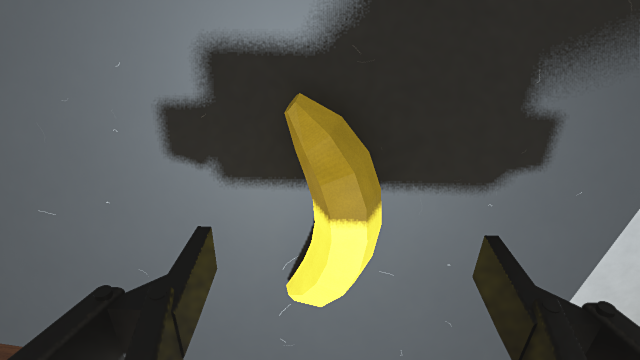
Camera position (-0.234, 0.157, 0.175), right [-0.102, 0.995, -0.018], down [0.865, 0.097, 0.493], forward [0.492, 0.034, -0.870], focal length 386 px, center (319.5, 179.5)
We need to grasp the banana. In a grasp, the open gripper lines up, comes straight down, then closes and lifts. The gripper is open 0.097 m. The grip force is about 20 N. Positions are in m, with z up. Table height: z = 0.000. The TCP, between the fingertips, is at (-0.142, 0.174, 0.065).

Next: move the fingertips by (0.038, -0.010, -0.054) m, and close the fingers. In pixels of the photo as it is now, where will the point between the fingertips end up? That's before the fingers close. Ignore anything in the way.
(313, 240)

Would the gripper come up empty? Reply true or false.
false

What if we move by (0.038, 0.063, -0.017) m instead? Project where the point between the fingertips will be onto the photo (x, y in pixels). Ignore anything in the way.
(467, 304)

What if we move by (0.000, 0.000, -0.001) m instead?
(346, 250)

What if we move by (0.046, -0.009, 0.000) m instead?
(311, 335)

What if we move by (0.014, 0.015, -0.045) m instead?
(368, 217)

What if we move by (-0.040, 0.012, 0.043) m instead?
(433, 247)

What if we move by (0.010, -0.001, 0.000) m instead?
(340, 272)
